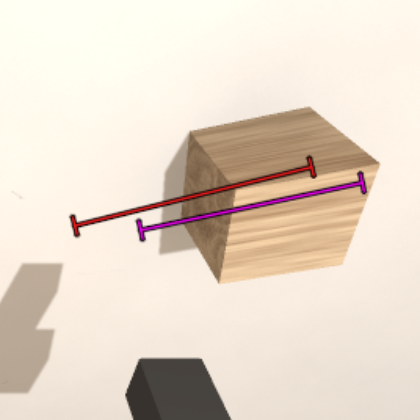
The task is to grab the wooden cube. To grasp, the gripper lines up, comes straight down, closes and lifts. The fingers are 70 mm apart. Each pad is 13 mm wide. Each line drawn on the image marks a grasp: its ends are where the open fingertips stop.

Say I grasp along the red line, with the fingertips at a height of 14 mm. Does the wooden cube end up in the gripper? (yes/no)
no
